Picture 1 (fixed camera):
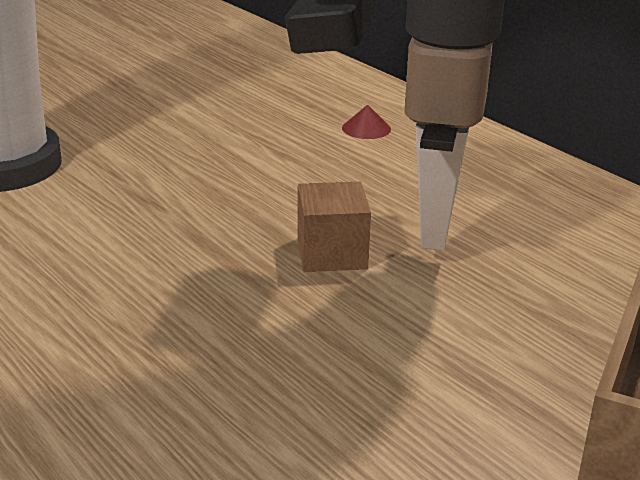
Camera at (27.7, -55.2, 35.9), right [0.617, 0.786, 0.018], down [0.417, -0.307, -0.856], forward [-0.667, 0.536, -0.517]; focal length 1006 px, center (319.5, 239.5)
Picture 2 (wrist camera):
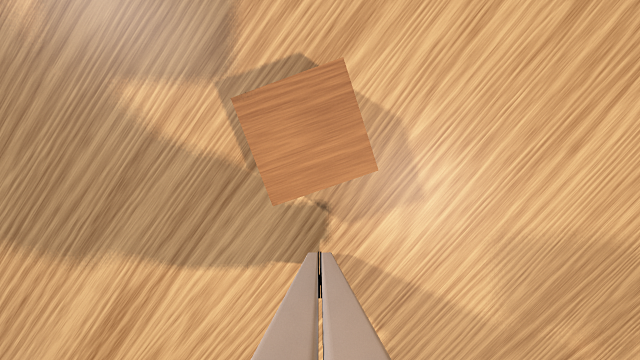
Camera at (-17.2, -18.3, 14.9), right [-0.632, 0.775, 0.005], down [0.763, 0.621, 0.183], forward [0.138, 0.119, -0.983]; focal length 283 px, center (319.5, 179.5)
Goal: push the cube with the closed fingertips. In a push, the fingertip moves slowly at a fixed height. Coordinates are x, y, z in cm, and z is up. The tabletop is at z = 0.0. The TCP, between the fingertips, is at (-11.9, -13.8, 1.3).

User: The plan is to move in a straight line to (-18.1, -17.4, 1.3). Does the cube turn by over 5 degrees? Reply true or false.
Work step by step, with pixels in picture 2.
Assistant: The push goes from (319, 265) to (344, 123).
In picture 2, it goes mostly up.
The center of mass is at (308, 133).
The push's line passes right of the center of mass.
Pushing up, right of the center of mass, turns it counterclockwise.
Answer: true

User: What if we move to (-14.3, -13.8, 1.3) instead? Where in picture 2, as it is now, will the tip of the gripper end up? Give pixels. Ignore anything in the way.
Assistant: (350, 230)
